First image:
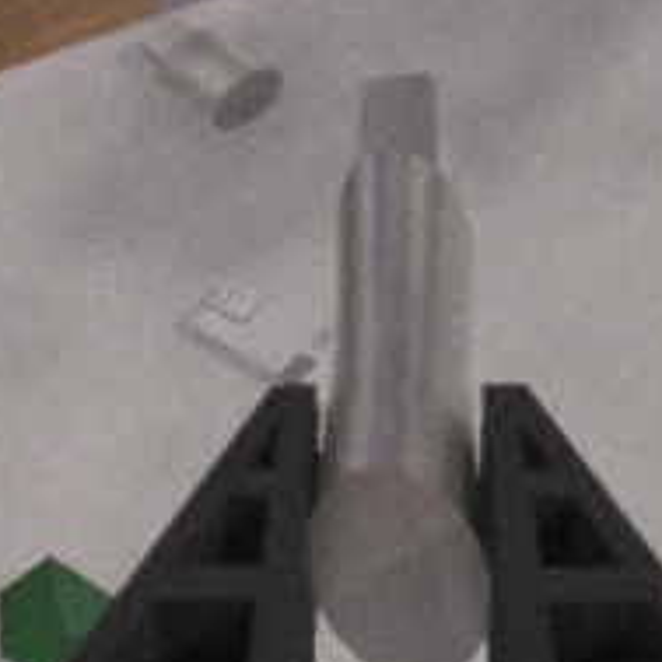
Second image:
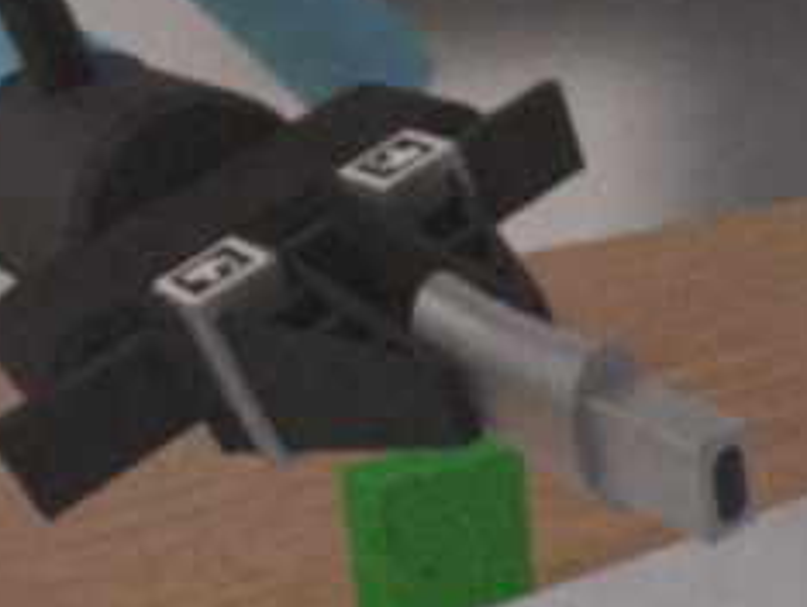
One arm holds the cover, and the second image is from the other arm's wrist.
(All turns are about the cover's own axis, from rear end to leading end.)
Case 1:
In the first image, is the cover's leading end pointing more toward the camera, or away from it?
Away
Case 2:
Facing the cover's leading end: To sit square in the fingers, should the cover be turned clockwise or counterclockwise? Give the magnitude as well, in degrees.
Counterclockwise, 9.7°
